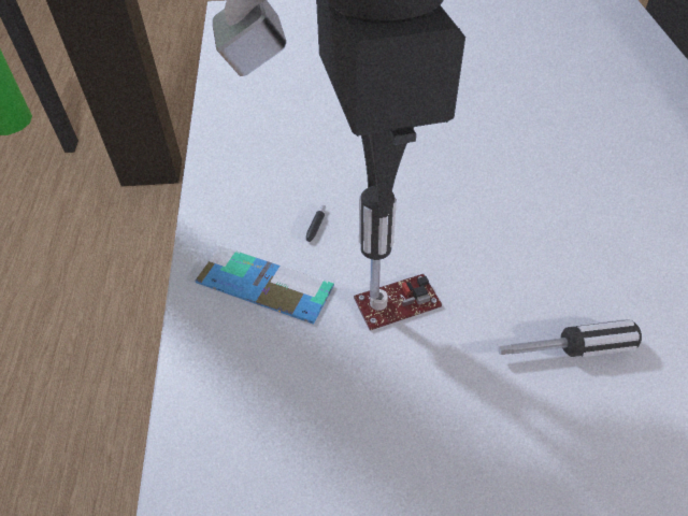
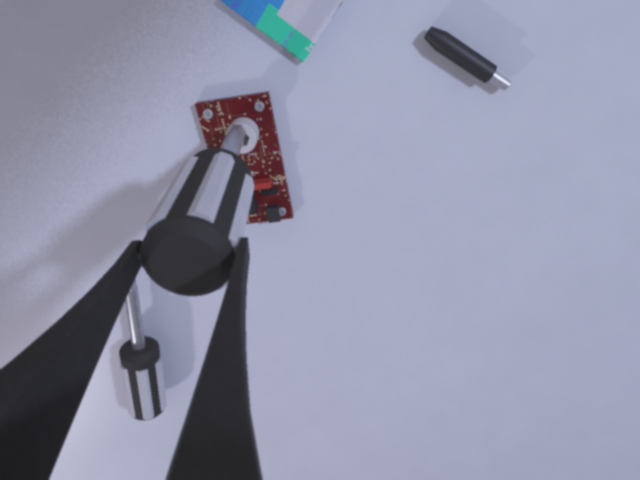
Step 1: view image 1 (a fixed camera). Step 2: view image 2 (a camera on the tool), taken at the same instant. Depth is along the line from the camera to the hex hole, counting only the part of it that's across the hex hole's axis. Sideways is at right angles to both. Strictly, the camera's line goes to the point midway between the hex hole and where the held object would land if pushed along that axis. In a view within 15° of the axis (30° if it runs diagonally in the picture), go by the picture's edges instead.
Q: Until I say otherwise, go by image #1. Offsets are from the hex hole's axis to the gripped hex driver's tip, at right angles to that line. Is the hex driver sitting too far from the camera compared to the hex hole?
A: No

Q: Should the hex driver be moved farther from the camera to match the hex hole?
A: Yes

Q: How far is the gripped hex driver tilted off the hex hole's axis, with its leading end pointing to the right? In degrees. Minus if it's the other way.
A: 1

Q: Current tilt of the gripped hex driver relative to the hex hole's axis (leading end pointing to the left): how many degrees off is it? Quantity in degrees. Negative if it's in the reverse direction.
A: -1

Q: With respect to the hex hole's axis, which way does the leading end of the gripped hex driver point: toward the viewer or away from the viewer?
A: Toward

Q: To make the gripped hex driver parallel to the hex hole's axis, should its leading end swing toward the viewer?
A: No
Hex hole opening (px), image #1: (379, 296)
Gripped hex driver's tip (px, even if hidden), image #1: (374, 295)
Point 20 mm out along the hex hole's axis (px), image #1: (380, 281)
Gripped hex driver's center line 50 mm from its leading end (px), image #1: (375, 256)
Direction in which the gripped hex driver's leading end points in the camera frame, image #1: [0.02, 0.68, 0.74]
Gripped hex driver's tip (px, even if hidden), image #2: (237, 131)
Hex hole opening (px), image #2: (240, 138)
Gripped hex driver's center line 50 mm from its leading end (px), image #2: (222, 170)
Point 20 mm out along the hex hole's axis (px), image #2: (233, 153)
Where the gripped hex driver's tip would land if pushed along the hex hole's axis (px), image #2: (238, 129)
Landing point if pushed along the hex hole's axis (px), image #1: (374, 297)
